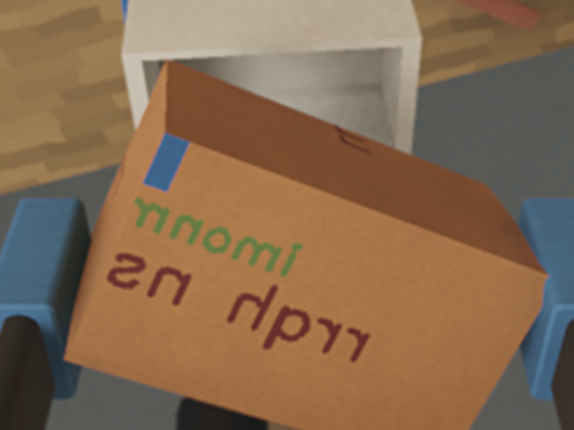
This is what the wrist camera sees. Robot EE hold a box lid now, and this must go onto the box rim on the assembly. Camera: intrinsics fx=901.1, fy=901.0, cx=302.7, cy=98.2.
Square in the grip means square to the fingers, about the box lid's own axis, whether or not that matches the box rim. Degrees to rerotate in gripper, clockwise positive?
-25°
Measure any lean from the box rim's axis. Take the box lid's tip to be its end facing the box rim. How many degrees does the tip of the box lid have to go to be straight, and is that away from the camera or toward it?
21°, toward the camera
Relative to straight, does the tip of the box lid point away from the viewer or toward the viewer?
away
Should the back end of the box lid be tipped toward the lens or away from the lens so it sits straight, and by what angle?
Away from the lens, 21°
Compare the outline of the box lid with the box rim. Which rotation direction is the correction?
Counterclockwise
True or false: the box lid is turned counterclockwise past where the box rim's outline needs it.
False
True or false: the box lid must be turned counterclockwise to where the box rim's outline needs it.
True
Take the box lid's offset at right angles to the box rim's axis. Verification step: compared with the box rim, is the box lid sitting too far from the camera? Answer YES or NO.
YES
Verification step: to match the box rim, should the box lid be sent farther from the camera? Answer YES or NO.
NO
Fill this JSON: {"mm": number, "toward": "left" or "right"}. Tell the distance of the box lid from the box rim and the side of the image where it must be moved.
{"mm": 1, "toward": "left"}
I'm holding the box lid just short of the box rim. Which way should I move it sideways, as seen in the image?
Left.
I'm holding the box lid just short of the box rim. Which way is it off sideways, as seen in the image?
Right.
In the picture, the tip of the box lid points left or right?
left
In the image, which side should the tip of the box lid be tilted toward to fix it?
Right
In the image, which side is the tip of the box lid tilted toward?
Left
